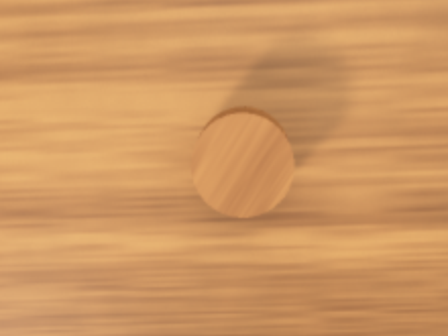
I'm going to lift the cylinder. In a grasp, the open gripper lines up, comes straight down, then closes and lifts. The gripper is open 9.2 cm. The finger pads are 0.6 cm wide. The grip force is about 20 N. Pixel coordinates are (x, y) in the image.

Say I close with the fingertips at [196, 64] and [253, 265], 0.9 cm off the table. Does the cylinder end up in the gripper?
Yes
